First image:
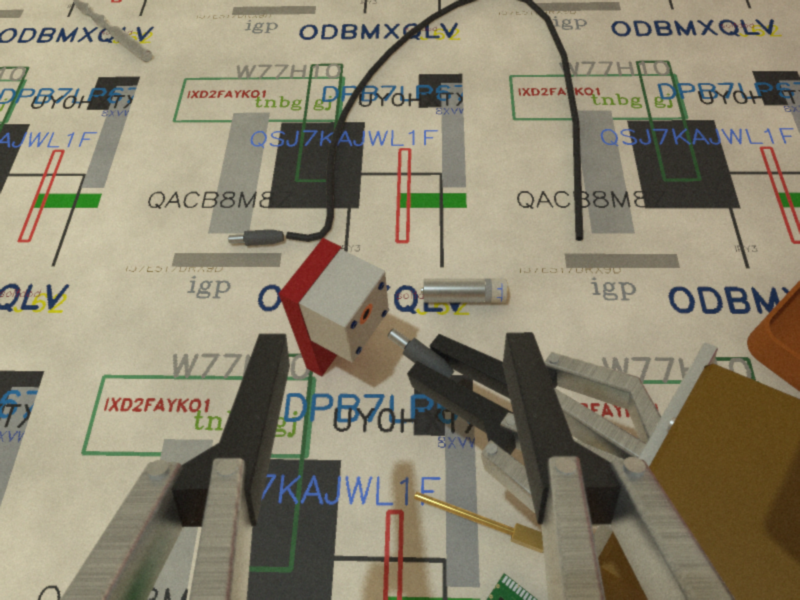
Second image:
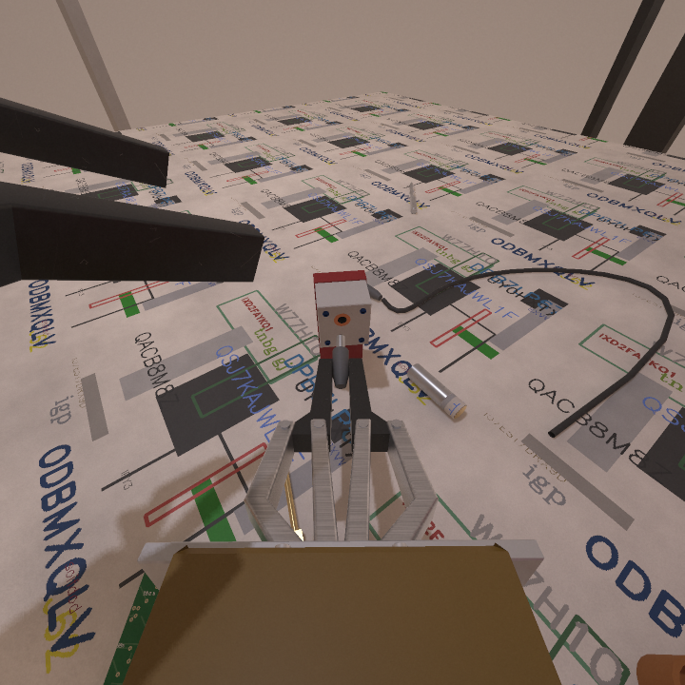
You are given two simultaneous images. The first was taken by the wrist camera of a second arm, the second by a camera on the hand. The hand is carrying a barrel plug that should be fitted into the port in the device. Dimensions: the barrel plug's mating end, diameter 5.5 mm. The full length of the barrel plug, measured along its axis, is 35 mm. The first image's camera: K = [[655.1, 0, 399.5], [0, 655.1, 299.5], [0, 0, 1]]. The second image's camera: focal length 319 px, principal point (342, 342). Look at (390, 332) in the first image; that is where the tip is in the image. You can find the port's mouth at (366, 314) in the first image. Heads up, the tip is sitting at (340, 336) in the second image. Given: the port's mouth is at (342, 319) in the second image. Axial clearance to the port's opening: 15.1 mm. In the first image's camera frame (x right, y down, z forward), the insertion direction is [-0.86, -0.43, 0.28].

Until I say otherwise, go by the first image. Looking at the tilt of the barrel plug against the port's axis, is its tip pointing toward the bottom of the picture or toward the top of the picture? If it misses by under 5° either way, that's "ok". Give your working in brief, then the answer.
Tip at (390, 332)
30 mm back along its center line: (441, 370)
If it were straight, that would be at (445, 361)
The difference has a component of 10.2 px toward the bottom of the picture
At about 2.16 px/mm, that's 10.2 / 2.16 = 4.7 mm
Its back end leans asin(4.7 / 30) = 9° that way, so its tip points toward the top of the picture
=> Up

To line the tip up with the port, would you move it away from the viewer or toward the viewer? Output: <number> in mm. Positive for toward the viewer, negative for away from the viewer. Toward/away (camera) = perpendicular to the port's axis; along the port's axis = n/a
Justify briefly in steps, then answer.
The first image: tip at (390, 332), port at (366, 314)
The second image: tip at (340, 336), port at (342, 319)
Let g be the gap along the axis, d the offset away from the first image's camera, and s the offset downward in the first image
s ≈ 2.4 mm
In the first image it looks 13.9 mm out along the axis: 0.95 g + 0.32 d = 13.9
In the second image it looks 10.0 mm out along the axis: 0.68 g + 0.7 d + 0.22 s = 10.0
Solving: g = 15.0 mm, d = -1.0 mm
=> -1.0

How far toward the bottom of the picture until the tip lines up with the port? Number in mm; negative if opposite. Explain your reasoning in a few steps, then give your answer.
Tip at (390, 332), port at (366, 314)
Gap along the axis ≈ 15.1 mm
Pushed straight in, it lands at (363, 318)
Its miss has a component of 4.9 px toward the bottom of the picture
Scale that way ≈ 2.08 px/mm
Offset = 4.9 / 2.08 = 2.4 mm
=> -2.4

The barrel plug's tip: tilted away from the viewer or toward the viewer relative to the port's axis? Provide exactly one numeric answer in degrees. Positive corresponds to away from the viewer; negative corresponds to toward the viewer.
-7
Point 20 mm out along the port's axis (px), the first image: (401, 332)
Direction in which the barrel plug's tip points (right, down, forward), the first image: [-0.80, -0.58, 0.17]
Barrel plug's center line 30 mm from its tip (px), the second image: (340, 378)
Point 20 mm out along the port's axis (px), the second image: (345, 341)
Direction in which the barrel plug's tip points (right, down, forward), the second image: [-0.01, -0.83, 0.56]
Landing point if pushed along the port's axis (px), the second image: (338, 320)
